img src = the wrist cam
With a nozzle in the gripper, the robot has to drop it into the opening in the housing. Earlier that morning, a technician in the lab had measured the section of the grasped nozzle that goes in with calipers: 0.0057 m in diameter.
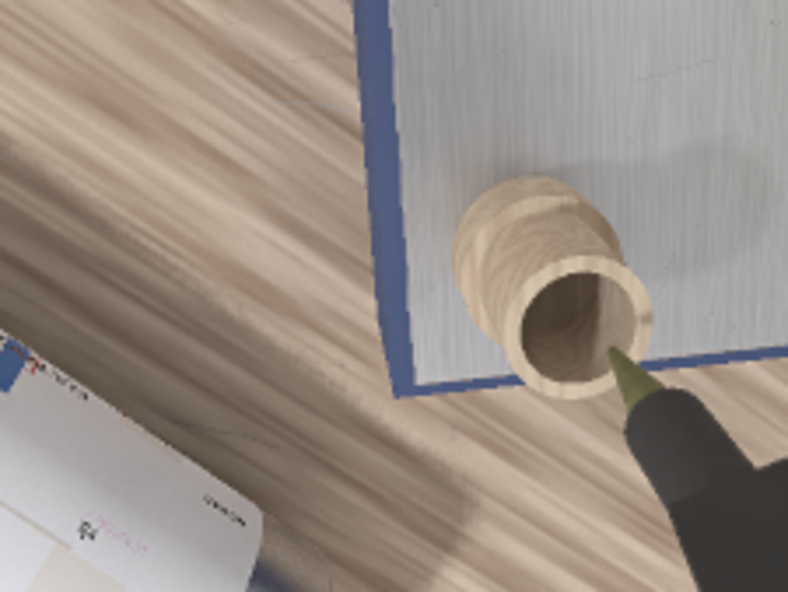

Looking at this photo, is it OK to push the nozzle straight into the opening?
Yes. It's lined up and straight, so slide it straight in.
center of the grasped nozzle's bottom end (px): (611, 350)
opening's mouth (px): (578, 329)
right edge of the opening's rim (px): (636, 329)
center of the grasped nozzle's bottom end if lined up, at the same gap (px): (591, 348)
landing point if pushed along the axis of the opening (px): (597, 330)
